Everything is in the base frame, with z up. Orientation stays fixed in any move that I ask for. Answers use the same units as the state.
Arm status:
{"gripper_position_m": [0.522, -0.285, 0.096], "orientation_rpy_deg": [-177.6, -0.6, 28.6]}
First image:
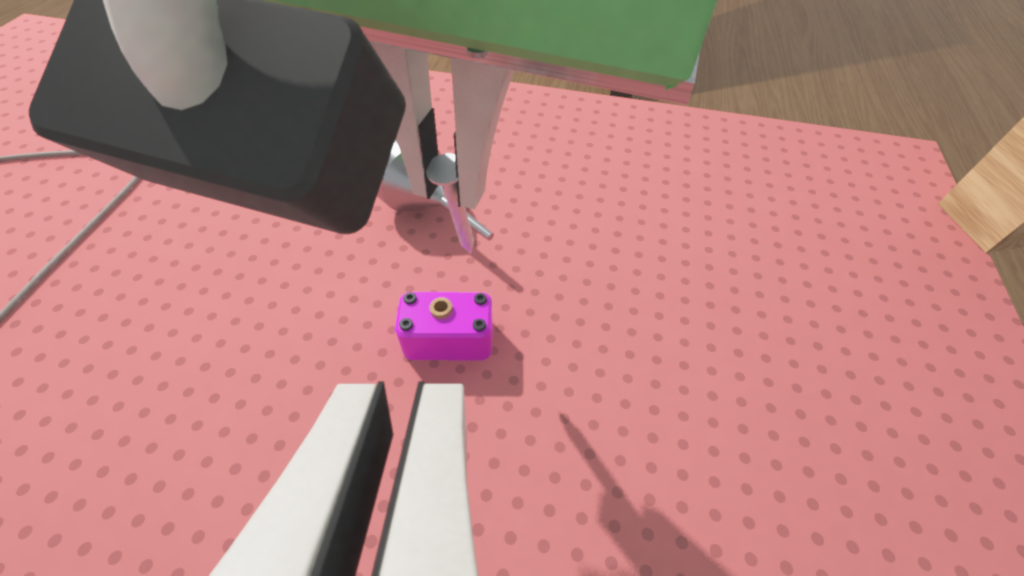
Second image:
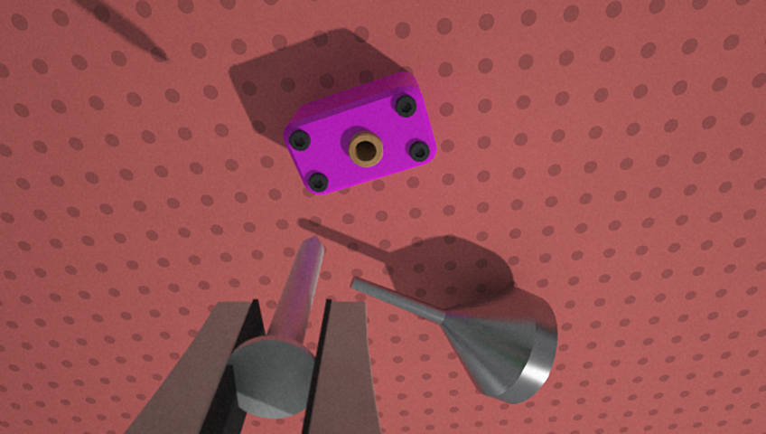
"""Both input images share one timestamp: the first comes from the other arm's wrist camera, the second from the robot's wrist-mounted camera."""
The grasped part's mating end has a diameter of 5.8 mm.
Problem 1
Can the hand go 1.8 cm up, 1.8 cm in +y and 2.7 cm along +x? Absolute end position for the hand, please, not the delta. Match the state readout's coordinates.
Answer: [0.549, -0.267, 0.114]
